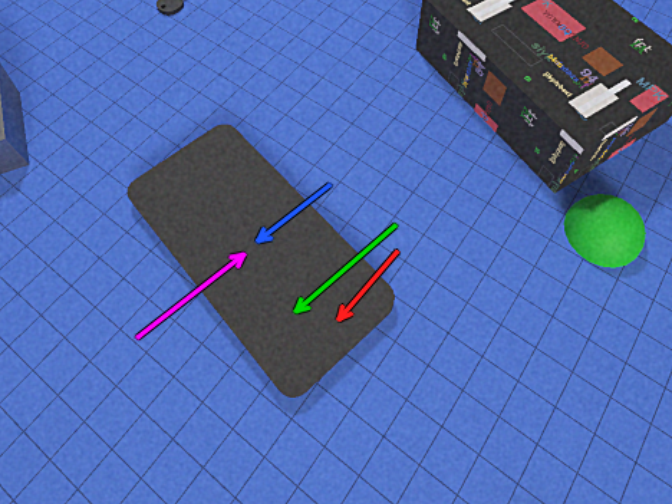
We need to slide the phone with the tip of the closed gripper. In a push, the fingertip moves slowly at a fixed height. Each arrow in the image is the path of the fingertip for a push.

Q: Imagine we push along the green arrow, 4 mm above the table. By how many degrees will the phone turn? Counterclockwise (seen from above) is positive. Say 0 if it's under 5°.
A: -28
